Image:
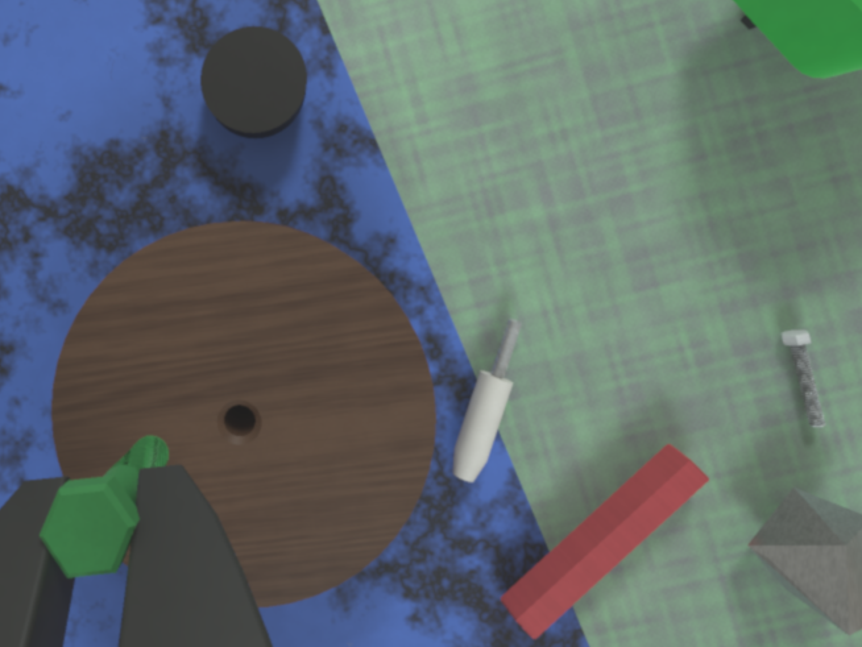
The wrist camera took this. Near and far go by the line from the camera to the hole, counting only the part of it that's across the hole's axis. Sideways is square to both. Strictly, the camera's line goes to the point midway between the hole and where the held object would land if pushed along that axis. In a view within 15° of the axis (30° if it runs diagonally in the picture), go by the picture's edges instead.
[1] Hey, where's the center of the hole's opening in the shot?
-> (239, 422)

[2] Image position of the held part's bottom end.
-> (151, 453)

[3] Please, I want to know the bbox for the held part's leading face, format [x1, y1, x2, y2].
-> [133, 435, 169, 472]

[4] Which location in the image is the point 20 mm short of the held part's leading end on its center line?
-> (130, 478)

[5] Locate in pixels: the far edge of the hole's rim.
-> (233, 437)

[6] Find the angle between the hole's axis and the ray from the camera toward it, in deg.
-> 17

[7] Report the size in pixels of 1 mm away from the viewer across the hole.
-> 3.7

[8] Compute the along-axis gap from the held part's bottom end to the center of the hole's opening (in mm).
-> 39.1

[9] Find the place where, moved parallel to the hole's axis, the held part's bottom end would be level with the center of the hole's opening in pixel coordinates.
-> (179, 405)

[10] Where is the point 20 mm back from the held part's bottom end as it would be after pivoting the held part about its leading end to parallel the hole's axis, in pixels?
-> (130, 490)

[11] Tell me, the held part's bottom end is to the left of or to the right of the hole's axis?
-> left

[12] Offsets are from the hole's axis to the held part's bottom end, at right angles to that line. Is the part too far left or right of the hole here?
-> left

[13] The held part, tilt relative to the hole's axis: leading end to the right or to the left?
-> right

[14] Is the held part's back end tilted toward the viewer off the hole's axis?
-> yes

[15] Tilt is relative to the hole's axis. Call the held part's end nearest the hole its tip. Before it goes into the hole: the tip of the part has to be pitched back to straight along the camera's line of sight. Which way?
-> Toward the lens
